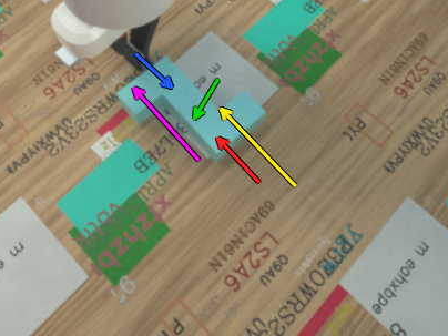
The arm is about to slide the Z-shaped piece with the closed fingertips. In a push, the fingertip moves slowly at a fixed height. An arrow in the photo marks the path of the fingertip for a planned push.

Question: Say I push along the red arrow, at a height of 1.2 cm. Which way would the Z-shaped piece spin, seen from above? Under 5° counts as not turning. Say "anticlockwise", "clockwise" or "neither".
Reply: neither
